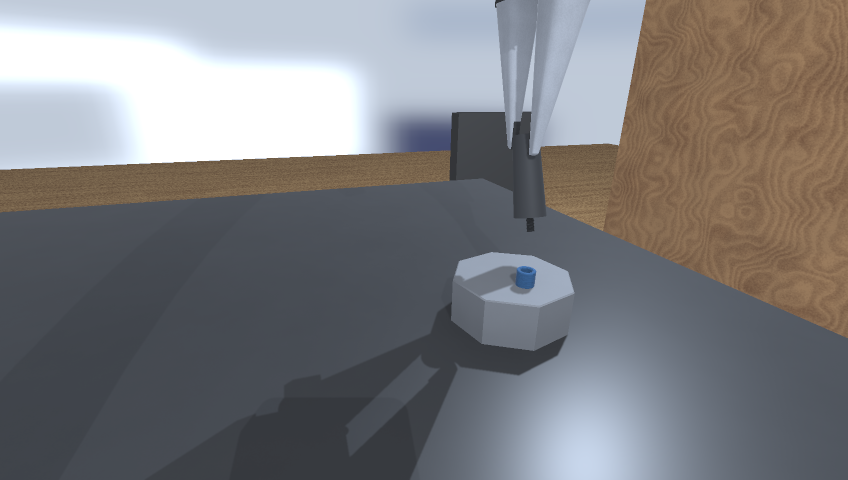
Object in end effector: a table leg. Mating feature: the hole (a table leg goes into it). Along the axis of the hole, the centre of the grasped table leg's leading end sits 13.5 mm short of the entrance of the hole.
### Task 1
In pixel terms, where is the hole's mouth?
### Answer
(526, 269)
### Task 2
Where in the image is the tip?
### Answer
(530, 231)
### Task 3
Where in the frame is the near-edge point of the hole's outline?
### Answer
(526, 272)
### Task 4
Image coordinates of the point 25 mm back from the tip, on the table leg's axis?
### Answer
(528, 196)
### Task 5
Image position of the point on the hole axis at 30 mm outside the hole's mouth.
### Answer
(531, 225)
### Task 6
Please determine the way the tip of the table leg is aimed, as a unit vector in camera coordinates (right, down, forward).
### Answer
[0.08, 0.99, 0.11]
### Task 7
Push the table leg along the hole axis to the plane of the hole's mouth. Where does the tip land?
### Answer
(528, 248)
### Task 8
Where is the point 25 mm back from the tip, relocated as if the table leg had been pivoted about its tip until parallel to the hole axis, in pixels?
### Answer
(534, 197)
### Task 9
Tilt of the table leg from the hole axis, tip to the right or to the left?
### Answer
Right
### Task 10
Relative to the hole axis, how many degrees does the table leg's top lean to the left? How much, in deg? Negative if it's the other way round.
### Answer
9
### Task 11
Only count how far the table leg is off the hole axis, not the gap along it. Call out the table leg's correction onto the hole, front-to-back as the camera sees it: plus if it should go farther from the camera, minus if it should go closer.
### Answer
-37.4 mm
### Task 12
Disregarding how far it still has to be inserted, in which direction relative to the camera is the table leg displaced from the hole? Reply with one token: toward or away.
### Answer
away
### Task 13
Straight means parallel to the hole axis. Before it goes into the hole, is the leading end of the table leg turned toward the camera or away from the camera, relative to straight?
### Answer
toward
